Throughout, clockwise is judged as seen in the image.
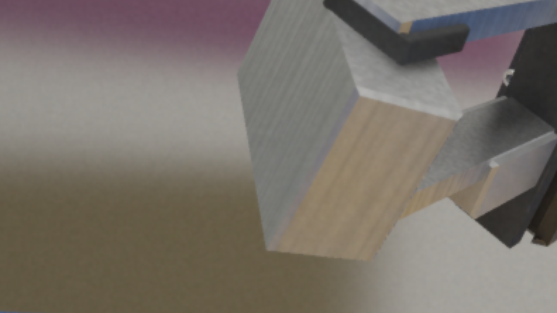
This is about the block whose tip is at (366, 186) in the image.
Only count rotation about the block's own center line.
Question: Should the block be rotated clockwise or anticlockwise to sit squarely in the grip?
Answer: anticlockwise
